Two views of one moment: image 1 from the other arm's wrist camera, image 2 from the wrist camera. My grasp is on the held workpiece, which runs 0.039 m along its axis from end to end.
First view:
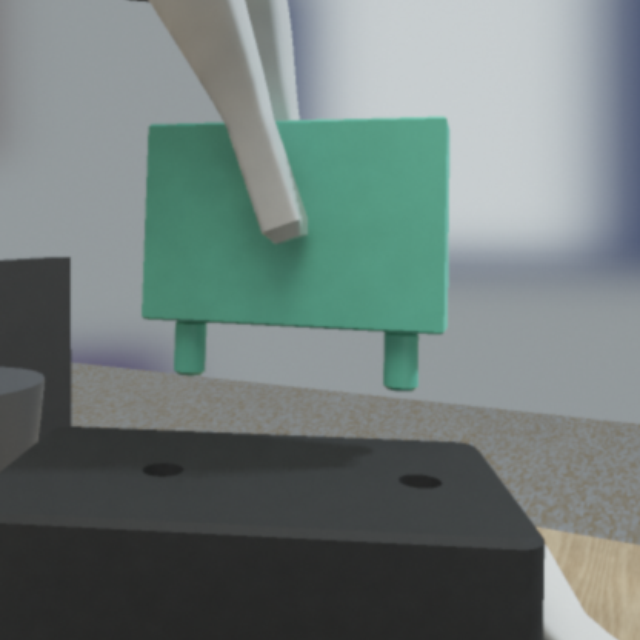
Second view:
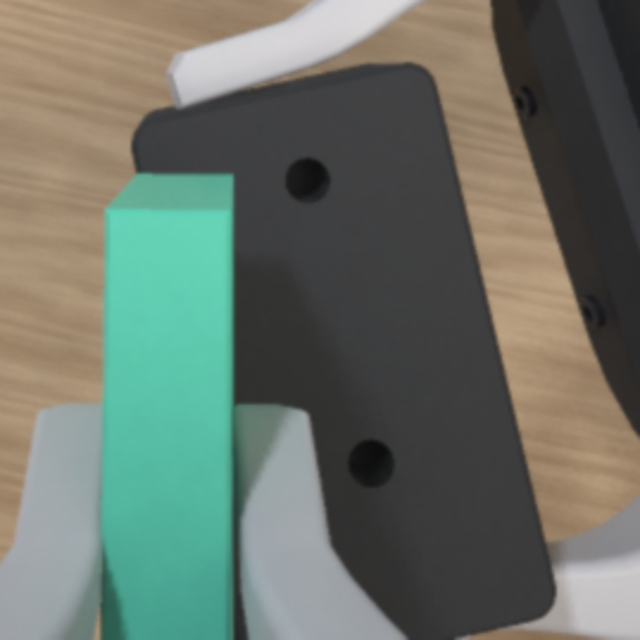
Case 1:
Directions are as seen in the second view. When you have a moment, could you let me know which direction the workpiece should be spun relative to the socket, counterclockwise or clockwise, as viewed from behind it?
Counterclockwise
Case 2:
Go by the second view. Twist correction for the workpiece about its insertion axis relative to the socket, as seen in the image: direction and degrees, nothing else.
counterclockwise 13°
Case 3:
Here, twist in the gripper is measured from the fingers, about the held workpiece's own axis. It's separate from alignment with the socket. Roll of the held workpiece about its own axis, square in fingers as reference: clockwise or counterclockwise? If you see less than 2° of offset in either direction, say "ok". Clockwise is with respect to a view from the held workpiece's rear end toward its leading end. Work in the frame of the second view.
ok
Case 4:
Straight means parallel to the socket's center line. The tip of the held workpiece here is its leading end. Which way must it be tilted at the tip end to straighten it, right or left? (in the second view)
left
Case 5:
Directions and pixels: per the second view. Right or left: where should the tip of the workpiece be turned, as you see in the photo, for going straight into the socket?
left
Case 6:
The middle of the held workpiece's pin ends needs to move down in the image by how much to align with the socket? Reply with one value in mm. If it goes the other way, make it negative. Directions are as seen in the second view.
-4
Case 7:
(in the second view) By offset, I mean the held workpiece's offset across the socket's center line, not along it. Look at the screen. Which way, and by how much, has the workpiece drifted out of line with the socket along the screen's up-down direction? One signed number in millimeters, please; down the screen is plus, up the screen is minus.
+4 mm
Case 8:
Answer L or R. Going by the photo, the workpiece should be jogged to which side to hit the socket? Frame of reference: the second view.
R
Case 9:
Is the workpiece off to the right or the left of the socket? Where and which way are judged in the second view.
It's off to the left.
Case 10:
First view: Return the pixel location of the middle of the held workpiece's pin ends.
x=290, y=381
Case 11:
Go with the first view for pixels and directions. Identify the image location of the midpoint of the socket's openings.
x=289, y=475
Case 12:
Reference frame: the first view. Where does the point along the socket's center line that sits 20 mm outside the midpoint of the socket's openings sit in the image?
x=292, y=320
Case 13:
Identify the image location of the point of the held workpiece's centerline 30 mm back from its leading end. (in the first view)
x=295, y=185
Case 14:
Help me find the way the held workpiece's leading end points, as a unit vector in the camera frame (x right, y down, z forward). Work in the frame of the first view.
[-0.03, 1.00, -0.06]
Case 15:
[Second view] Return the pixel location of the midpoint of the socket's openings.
x=339, y=320
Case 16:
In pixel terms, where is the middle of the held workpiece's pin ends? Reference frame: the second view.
x=187, y=377
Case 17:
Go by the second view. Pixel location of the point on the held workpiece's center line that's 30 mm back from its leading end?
x=172, y=469
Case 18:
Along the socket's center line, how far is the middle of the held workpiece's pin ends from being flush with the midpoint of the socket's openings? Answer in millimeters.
8 mm
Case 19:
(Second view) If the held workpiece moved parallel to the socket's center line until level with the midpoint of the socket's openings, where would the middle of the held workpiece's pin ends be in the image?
x=186, y=359
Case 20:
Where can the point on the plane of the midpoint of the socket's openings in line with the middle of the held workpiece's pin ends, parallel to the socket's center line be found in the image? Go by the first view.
x=289, y=436
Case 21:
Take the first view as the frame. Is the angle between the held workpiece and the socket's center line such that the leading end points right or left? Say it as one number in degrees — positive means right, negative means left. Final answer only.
0
